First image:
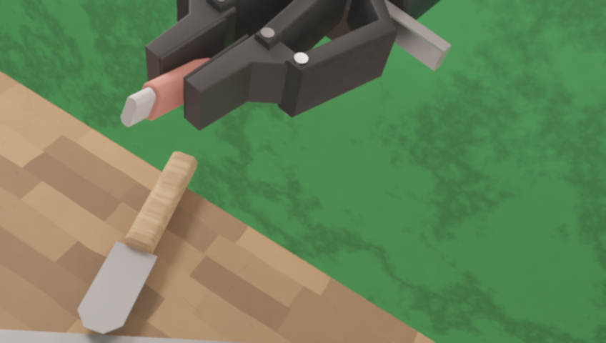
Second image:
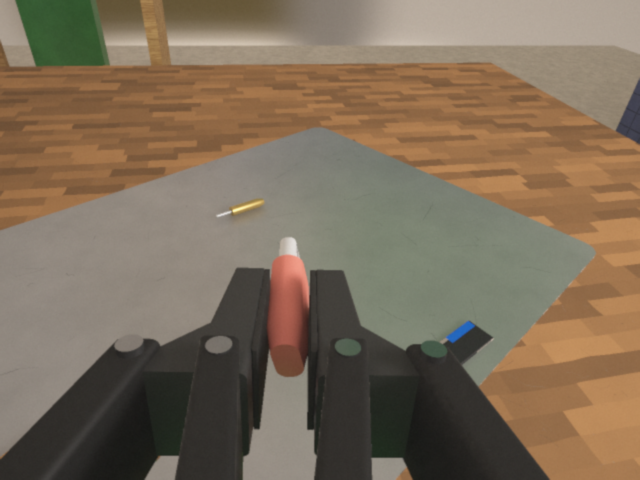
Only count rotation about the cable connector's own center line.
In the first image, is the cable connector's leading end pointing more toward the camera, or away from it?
Toward
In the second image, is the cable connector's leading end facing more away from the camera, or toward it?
Away
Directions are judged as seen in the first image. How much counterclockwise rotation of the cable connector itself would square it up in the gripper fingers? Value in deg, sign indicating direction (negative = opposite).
11
